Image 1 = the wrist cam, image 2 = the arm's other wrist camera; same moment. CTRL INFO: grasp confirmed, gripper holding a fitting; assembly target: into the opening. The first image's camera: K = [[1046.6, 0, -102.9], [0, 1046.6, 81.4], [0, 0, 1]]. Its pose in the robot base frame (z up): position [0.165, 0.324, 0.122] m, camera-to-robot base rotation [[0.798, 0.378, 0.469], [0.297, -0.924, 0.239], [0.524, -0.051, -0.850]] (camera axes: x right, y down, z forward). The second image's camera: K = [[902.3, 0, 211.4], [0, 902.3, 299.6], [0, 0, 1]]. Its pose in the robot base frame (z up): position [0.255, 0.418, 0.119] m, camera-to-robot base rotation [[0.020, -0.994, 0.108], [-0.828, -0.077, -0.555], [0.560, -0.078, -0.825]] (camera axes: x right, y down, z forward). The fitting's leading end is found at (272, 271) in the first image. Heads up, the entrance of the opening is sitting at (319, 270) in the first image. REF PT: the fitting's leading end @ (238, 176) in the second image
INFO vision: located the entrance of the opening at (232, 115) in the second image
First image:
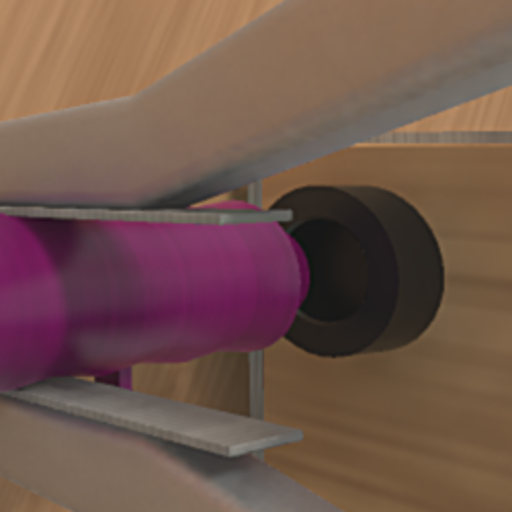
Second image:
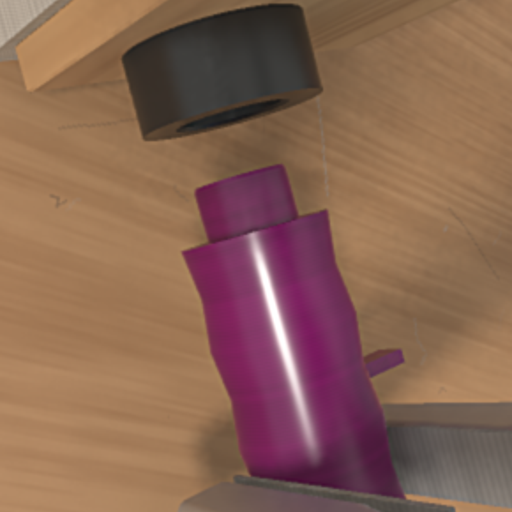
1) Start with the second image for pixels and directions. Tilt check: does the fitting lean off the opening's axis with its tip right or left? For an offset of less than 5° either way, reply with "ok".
ok
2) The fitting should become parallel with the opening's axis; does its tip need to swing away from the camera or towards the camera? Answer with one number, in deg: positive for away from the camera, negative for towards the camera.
0
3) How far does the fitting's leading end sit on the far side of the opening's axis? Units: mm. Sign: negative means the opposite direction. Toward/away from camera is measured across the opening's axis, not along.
1.6
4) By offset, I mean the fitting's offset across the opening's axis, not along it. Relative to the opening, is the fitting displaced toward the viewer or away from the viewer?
Away from the viewer
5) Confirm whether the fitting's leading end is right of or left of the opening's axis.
left
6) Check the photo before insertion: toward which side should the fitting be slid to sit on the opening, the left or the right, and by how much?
The right, 1.2 mm
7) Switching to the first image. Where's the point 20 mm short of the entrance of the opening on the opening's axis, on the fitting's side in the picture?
(221, 277)
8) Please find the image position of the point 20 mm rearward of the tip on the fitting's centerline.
(169, 281)
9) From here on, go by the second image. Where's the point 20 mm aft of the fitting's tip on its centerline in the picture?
(280, 322)
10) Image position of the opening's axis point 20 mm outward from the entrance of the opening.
(271, 266)
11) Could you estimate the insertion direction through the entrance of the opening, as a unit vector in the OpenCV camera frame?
[-0.25, -0.96, -0.08]
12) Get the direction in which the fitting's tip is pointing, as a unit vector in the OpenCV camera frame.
[-0.28, -0.96, -0.08]
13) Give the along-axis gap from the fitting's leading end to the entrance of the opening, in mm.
7.6
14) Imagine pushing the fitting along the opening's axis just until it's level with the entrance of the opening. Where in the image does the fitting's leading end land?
(223, 119)
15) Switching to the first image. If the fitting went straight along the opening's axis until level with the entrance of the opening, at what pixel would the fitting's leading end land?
(307, 269)
